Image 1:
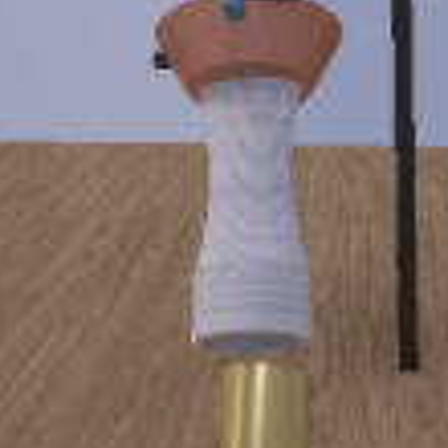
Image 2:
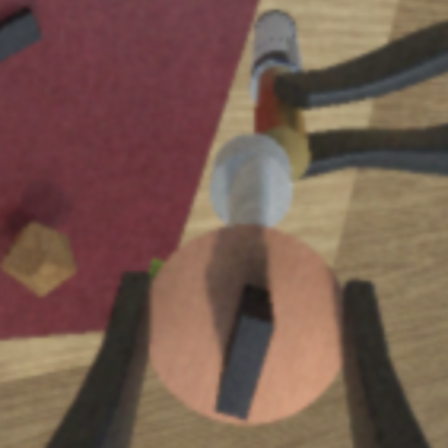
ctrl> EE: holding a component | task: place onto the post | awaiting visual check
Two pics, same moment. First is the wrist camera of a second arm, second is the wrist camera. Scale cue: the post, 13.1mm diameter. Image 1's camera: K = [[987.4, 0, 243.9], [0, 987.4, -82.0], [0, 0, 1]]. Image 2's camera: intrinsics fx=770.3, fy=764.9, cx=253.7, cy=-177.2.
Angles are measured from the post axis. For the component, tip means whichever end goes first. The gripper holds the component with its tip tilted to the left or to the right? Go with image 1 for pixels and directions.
The tip is tilted to the right.
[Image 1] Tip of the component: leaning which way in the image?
Right
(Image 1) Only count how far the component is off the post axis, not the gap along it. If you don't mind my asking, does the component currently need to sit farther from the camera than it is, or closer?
closer
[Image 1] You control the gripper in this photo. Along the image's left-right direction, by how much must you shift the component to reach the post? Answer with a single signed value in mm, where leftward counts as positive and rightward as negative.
-2.1 mm
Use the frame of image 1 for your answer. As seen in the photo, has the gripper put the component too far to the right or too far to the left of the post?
It has put it too far to the left.
